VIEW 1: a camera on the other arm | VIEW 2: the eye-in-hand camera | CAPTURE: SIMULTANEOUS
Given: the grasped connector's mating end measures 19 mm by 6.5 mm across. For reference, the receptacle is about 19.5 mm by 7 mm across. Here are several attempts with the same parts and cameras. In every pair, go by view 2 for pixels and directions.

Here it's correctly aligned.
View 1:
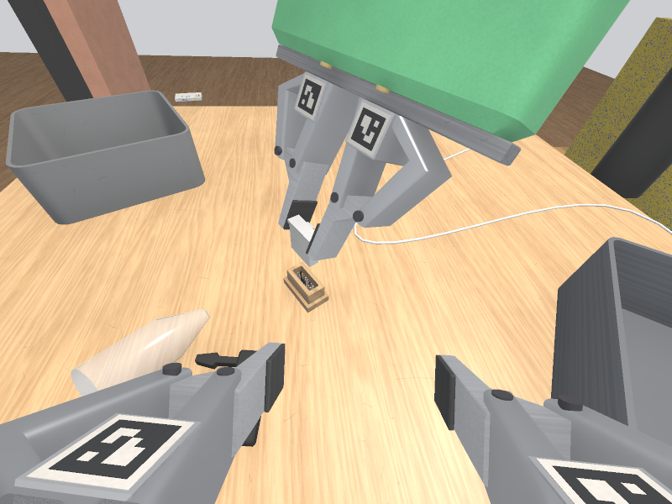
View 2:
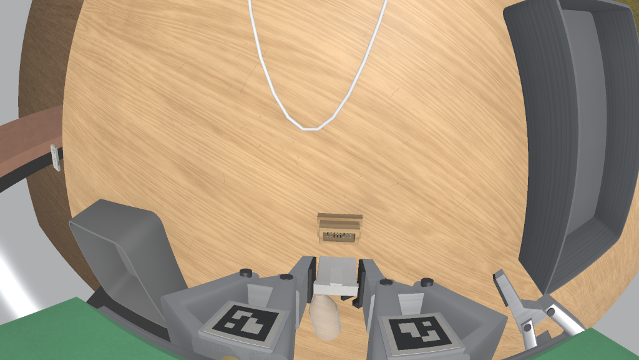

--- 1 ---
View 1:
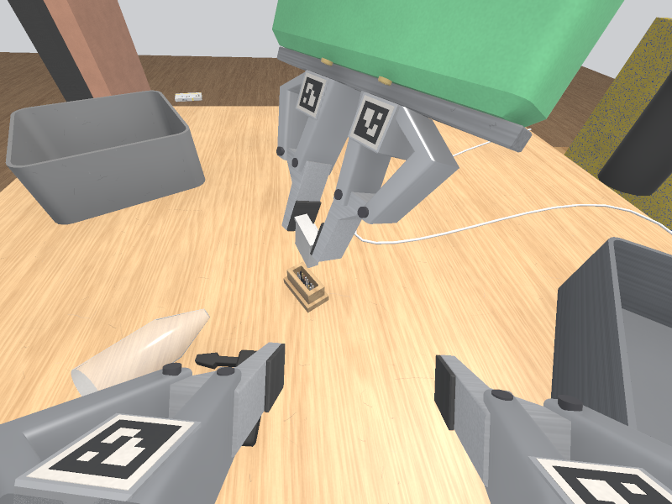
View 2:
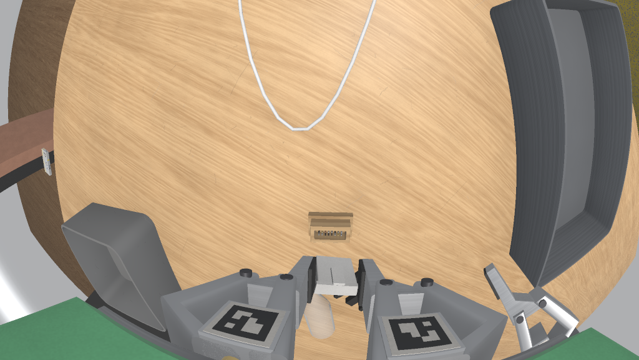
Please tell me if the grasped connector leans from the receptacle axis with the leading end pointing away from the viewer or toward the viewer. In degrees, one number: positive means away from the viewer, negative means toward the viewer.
0
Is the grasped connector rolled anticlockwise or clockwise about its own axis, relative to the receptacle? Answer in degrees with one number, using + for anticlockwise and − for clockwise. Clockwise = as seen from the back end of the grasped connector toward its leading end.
-11
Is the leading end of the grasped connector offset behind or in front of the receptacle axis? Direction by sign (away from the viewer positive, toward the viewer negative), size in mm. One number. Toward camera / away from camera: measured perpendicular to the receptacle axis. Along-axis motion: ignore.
0
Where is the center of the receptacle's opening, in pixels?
(330, 235)
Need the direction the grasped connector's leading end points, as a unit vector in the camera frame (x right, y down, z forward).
[-0.05, -0.38, 0.92]

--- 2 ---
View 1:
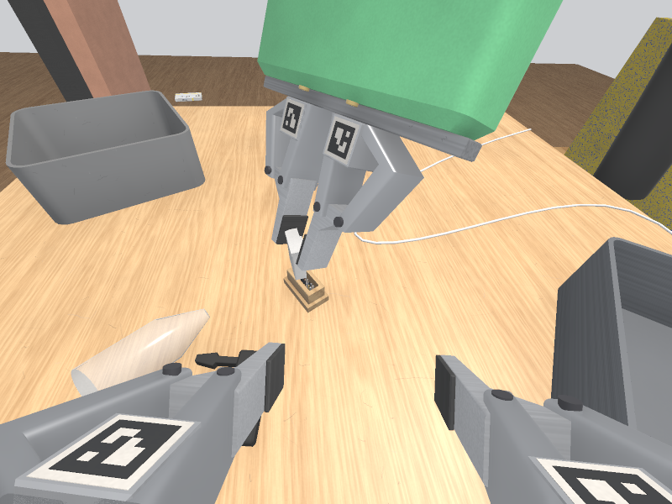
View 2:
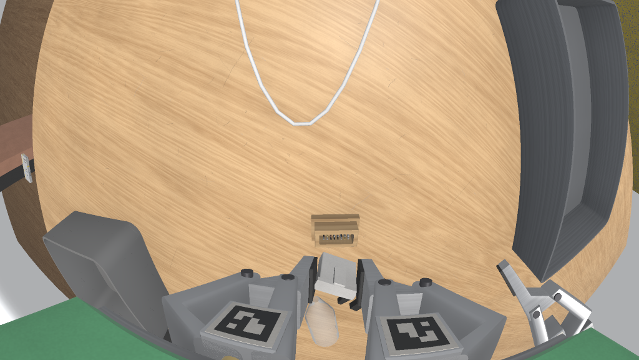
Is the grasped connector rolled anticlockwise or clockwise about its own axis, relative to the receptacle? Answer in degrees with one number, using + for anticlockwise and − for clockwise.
-21
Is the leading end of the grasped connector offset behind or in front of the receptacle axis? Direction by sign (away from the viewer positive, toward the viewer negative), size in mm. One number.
5
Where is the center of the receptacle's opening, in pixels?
(336, 239)
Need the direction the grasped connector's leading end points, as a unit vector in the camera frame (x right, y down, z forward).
[0.11, -0.39, 0.92]

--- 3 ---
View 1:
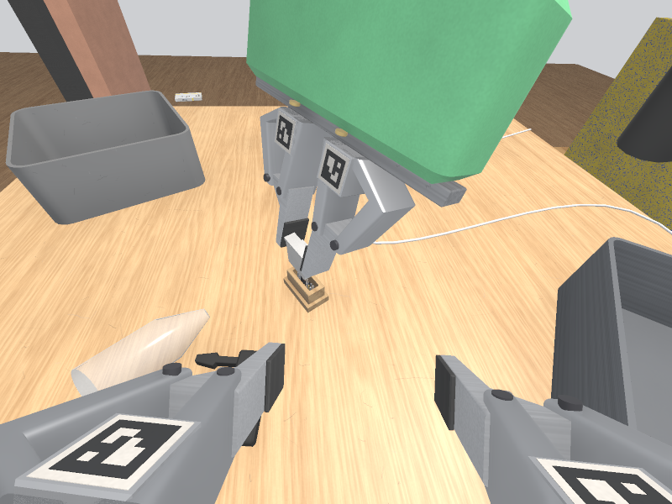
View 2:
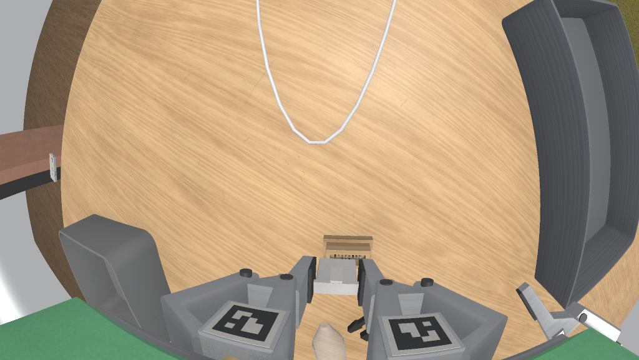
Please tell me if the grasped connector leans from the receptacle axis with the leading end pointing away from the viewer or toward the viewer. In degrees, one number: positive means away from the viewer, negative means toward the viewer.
-2
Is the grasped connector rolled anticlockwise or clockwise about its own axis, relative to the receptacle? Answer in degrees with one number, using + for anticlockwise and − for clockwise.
-1
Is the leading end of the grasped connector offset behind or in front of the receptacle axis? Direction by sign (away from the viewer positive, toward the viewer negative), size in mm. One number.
0
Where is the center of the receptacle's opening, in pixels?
(347, 260)
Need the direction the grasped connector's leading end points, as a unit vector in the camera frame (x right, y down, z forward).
[0.10, -0.26, 0.96]
